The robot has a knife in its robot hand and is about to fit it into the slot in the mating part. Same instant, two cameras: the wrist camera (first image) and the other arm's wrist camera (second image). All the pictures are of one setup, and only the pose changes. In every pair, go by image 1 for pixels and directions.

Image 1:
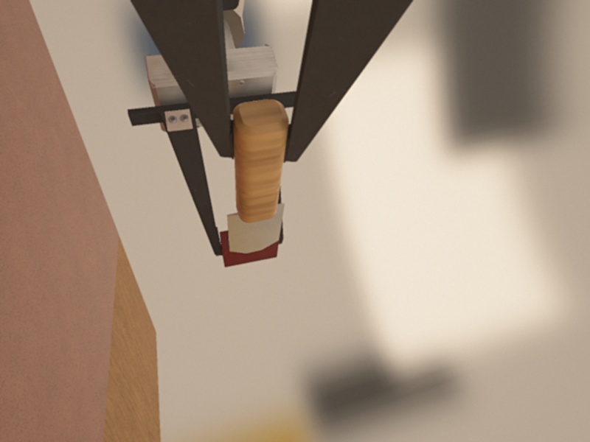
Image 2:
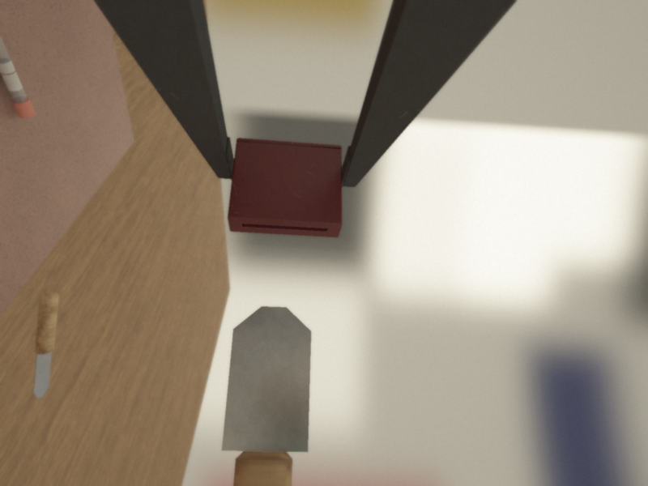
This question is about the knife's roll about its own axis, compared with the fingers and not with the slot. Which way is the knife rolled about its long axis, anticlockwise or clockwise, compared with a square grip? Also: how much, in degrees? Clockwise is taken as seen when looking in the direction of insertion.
anticlockwise, 17 degrees
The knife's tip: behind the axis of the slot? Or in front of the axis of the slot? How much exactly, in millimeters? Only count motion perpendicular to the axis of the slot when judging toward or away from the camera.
in front, 21 mm
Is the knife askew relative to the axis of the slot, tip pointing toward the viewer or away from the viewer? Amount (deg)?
away, 3 degrees
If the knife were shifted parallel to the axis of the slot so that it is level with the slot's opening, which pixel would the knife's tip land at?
(253, 266)
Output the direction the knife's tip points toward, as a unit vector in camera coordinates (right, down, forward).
[-0.11, 0.47, 0.87]

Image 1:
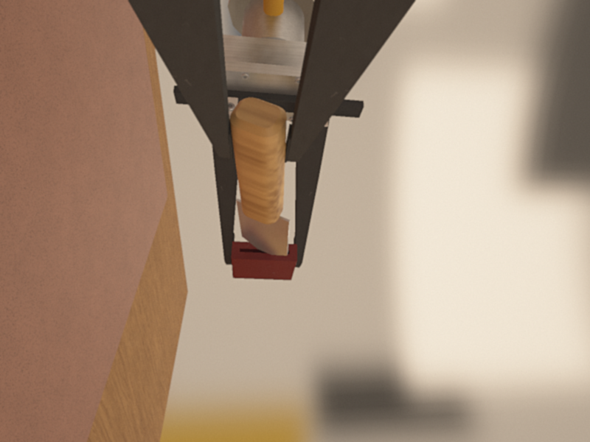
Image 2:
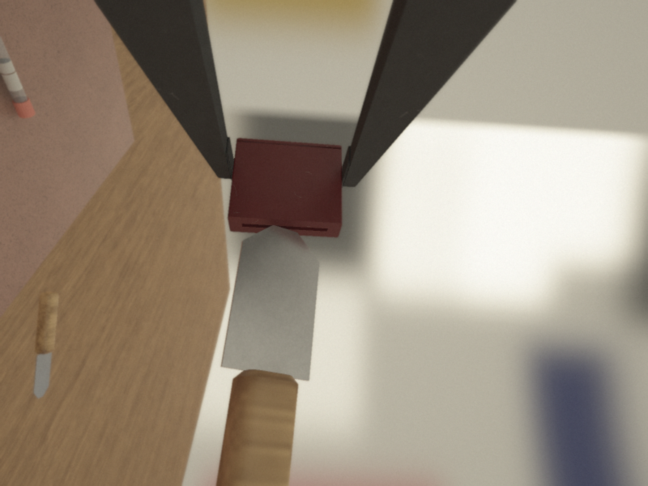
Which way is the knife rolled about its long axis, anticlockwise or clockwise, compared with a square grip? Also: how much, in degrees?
clockwise, 24 degrees
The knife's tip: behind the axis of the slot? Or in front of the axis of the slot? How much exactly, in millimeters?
0 mm
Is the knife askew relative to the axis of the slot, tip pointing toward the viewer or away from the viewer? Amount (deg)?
0 degrees
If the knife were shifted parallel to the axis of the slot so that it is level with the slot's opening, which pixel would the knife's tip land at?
(264, 251)
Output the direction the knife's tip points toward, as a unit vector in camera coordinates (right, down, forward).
[-0.04, 0.47, 0.88]

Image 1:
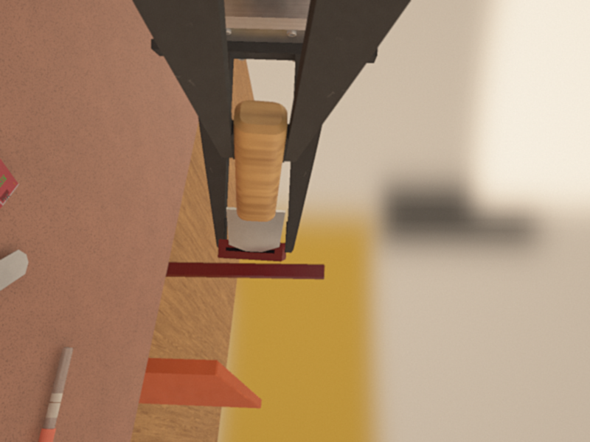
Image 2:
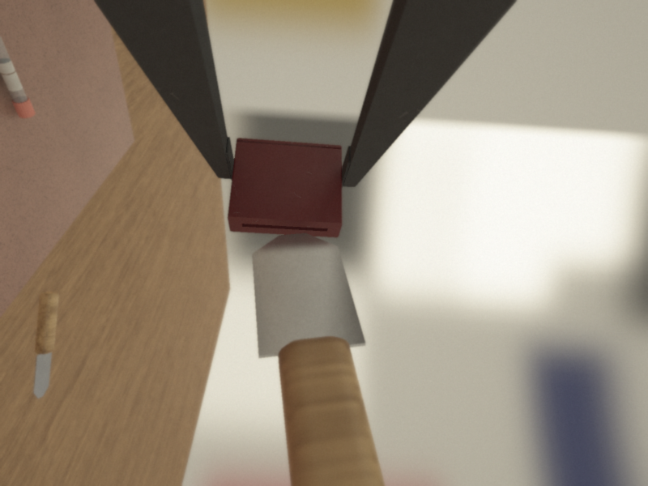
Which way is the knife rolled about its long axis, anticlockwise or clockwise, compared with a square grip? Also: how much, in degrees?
0 degrees
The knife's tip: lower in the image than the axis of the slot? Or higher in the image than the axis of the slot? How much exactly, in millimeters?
0 mm
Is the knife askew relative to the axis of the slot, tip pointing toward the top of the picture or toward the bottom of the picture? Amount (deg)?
down, 25 degrees
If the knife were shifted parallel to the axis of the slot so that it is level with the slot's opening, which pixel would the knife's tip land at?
(254, 251)
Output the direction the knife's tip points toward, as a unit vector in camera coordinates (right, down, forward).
[-0.11, 0.47, 0.87]

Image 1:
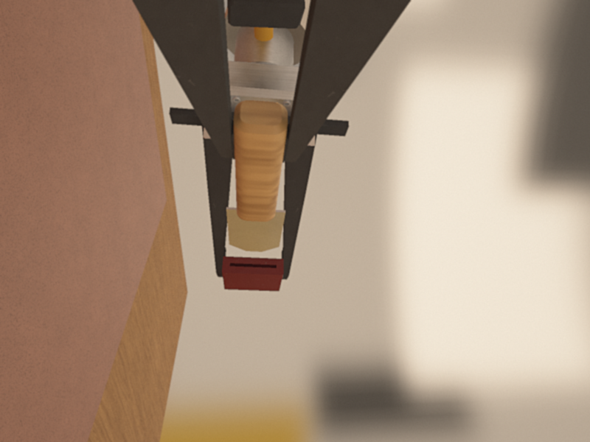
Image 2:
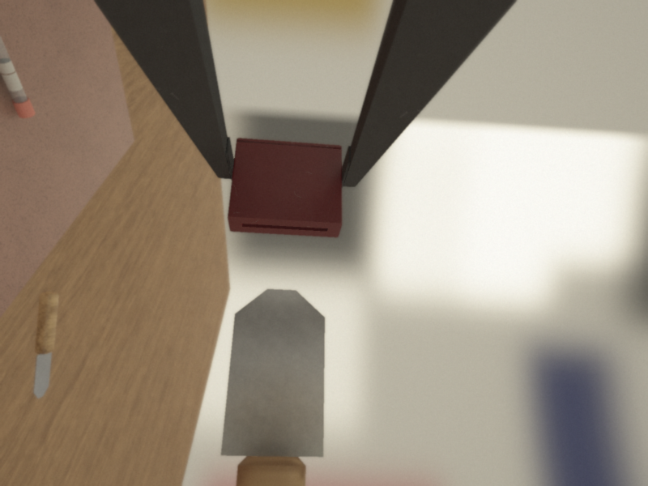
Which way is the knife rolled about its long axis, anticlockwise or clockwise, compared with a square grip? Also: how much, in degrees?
0 degrees
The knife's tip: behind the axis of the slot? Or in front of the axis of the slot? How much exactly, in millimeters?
0 mm
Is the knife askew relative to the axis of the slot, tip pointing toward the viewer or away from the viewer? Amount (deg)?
0 degrees
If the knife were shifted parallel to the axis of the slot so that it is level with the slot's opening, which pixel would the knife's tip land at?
(253, 265)
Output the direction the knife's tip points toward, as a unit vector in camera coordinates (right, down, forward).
[-0.11, 0.47, 0.87]

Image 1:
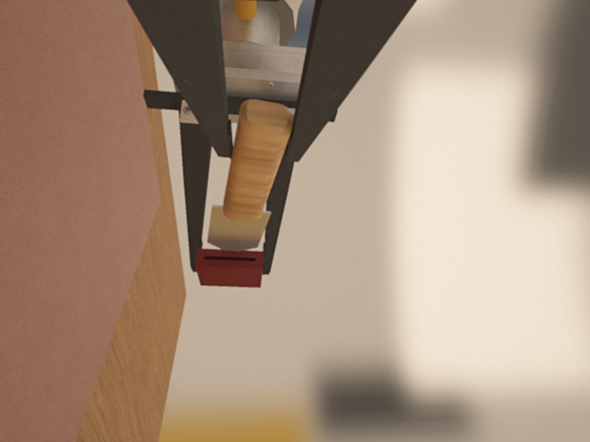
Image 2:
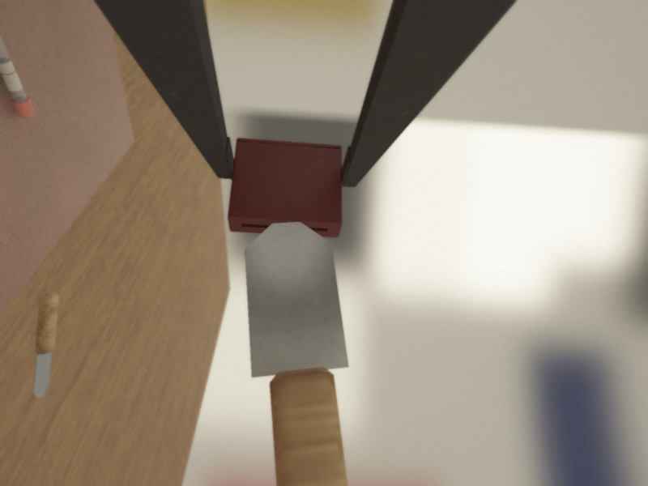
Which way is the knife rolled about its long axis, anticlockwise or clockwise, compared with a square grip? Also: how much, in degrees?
0 degrees
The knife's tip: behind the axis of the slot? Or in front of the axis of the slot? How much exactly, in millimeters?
behind, 4 mm
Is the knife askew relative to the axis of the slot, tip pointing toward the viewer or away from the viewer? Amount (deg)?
away, 1 degree
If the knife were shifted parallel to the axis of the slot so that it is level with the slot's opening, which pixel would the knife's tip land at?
(231, 250)
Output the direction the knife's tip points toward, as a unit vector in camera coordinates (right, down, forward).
[-0.24, 0.47, 0.85]

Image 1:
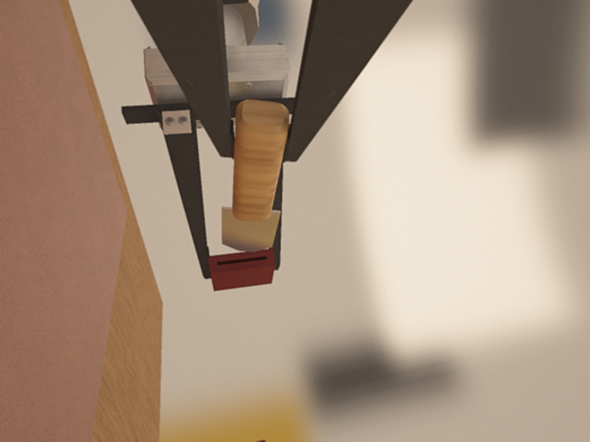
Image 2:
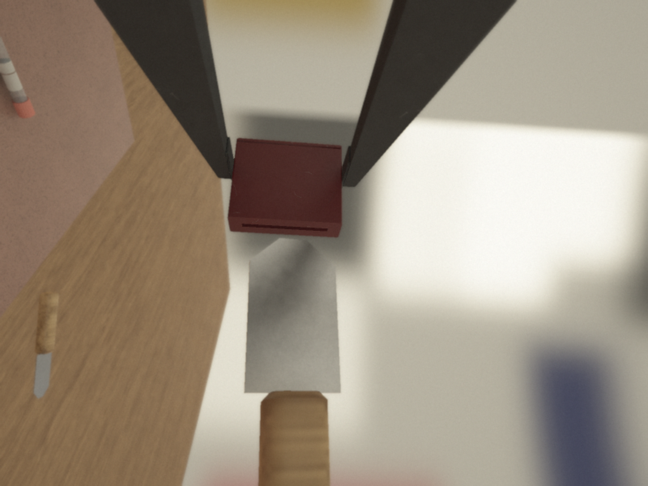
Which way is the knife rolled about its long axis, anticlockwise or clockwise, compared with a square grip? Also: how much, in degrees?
0 degrees
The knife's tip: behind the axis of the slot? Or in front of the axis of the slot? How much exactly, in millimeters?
behind, 3 mm
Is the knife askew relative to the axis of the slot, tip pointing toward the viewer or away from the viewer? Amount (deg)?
0 degrees
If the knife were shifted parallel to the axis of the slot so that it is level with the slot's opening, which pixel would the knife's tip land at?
(246, 255)
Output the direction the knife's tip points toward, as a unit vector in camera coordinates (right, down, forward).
[-0.15, 0.47, 0.87]
